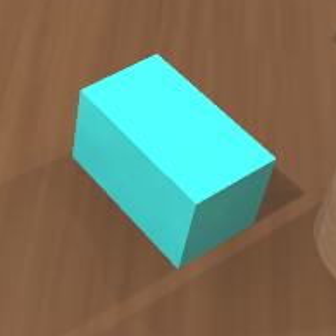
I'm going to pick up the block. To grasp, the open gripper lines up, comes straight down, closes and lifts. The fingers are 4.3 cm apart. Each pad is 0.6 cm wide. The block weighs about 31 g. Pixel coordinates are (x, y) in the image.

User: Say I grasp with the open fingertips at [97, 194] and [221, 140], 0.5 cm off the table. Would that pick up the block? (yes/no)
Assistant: yes
